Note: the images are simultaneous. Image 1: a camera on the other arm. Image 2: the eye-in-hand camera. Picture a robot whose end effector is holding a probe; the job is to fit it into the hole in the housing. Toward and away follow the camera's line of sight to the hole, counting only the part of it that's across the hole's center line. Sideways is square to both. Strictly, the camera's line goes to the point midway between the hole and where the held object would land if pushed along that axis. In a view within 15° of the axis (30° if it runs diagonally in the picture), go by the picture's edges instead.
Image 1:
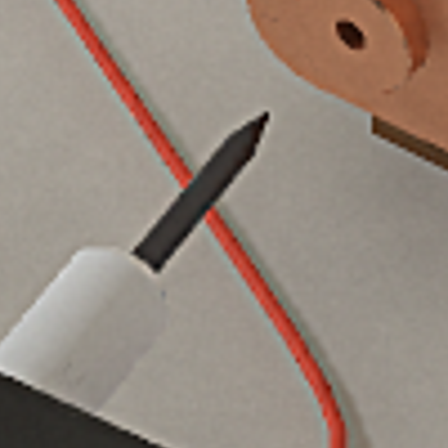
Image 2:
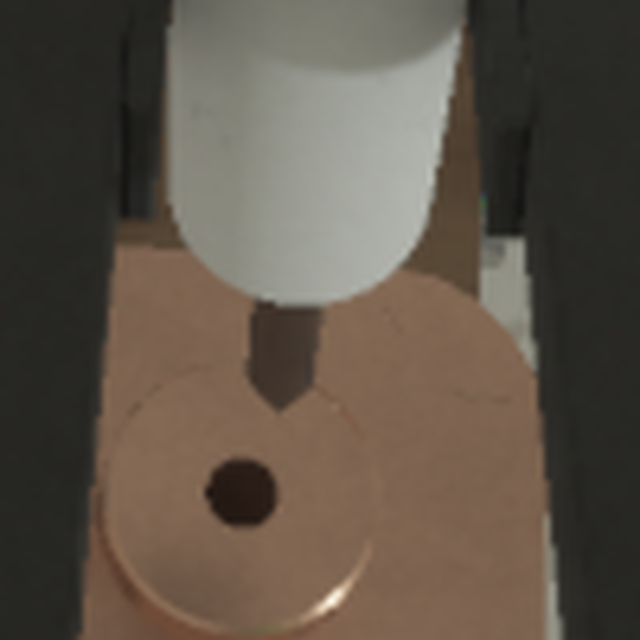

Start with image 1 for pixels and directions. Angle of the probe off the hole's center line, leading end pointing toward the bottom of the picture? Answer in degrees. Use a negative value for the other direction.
-5
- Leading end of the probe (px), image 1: [267, 113]
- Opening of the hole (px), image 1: [350, 35]
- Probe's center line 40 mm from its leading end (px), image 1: [66, 358]
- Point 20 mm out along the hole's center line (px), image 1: [245, 137]
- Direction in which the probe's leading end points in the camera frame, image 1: [0.50, -0.67, 0.54]
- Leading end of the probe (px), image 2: [277, 408]
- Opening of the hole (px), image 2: [242, 492]
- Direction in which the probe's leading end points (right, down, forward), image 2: [-0.03, 0.54, 0.84]
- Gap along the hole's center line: 15.8 mm
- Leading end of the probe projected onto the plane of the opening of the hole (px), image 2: [244, 495]
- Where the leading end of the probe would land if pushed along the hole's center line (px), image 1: [349, 34]
